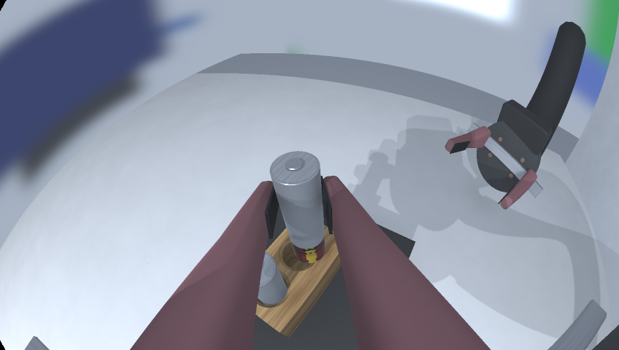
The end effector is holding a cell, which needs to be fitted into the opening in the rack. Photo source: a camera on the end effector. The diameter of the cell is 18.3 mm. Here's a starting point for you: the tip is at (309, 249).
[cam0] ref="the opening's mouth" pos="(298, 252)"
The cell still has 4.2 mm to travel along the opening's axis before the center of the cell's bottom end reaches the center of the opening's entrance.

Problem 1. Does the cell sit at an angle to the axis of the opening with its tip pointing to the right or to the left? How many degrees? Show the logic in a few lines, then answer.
Tip at (309, 249)
50 mm back along its center line: (299, 193)
If it were straight, that would be at (304, 193)
The difference has a component of 4.9 px to the left
At about 2.46 px/mm, that's 4.9 / 2.46 = 2.0 mm
Its upper end leans asin(2.0 / 50) = 2° that way, so its tip points to the right
=> right, 2°
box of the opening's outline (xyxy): [281, 238, 314, 268]
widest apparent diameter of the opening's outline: 33 px
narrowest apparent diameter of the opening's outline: 29 px
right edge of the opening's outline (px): (314, 250)
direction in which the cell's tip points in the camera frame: [0.07, 0.72, 0.69]
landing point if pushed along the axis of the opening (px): (310, 252)
